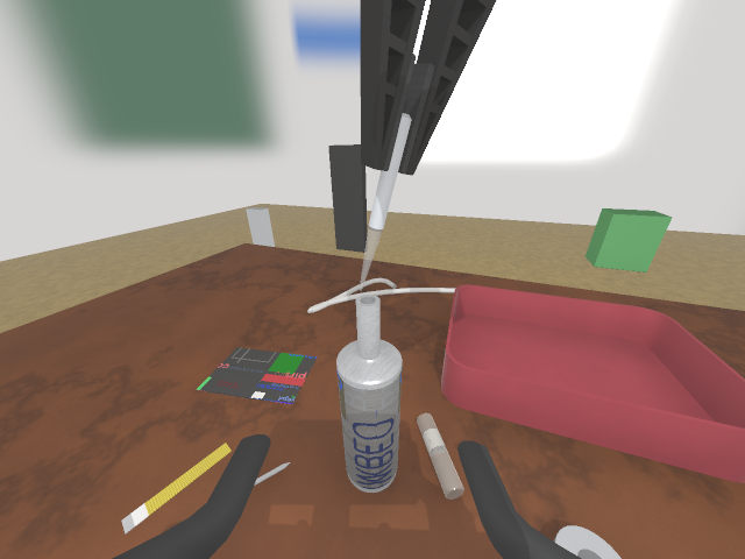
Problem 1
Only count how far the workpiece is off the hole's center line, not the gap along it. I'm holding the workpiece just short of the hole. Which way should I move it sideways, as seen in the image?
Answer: Right.

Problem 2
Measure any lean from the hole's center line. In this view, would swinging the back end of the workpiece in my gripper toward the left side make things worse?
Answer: No

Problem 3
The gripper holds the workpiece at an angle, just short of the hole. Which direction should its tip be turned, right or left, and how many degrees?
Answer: Right, 14 degrees

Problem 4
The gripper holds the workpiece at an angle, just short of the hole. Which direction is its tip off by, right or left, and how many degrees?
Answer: Left, 14 degrees

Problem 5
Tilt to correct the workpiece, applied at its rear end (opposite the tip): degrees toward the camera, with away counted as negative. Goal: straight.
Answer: -4°

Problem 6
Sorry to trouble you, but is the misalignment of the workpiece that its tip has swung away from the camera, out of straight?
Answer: Yes
